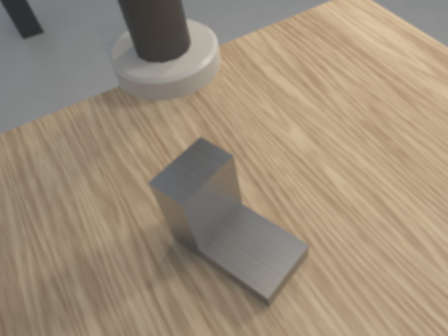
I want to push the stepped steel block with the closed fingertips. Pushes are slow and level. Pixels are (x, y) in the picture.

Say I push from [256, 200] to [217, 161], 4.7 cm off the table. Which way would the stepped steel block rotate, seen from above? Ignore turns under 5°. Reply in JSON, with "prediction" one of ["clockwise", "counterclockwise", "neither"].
{"prediction": "counterclockwise"}
